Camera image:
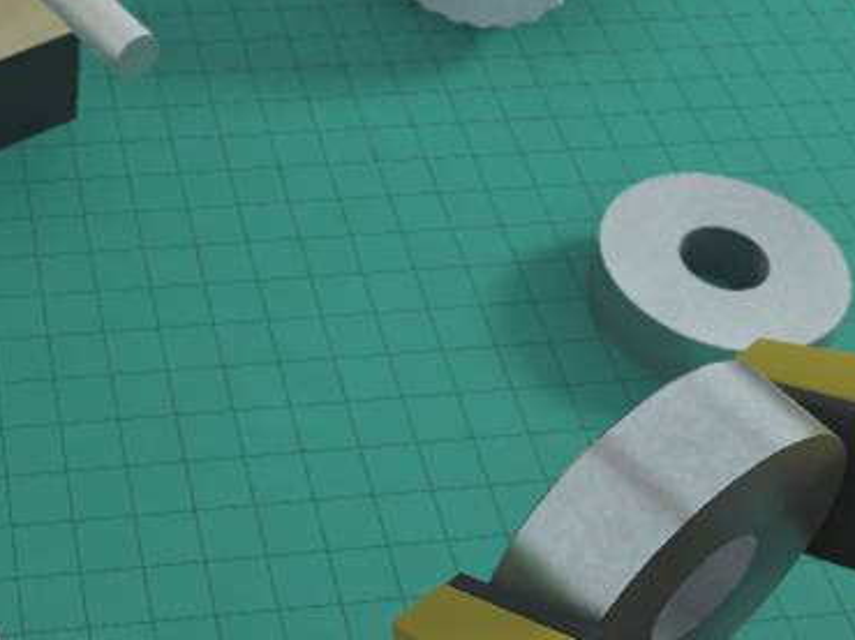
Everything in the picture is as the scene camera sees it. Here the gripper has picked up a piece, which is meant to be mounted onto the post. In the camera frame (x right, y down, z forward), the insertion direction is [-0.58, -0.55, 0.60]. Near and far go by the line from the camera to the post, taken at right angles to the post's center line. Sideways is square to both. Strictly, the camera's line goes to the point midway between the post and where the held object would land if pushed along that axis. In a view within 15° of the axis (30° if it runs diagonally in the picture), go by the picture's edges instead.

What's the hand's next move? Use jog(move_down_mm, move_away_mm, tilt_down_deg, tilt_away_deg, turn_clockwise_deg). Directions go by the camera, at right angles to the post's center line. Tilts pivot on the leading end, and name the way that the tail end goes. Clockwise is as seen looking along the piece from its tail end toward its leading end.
jog(0.0, -1.1, 0, 0, 0)
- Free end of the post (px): (137, 57)
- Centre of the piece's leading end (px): (620, 511)
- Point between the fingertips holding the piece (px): (609, 551)
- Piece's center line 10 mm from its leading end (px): (702, 588)
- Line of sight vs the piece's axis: 72°
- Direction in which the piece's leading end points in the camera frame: [-0.58, -0.55, 0.60]

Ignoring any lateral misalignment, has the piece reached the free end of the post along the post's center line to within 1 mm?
No
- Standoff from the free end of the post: 76.8 mm
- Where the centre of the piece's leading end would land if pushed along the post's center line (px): (141, 60)
